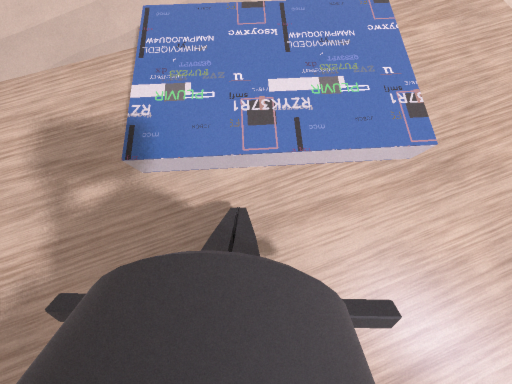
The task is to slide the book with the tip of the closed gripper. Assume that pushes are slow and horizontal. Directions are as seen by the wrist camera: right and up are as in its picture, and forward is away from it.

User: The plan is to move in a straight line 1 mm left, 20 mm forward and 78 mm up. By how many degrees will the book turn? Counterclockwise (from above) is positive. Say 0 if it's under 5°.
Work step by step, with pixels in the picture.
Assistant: The push goes from [238, 213] to [240, 98].
In the picture, it goes mostly up.
The center of mass is at [272, 79].
The push's line passes left of the center of mass.
Pushing up, left of the center of mass, turns it clockwise.
Answer: -14
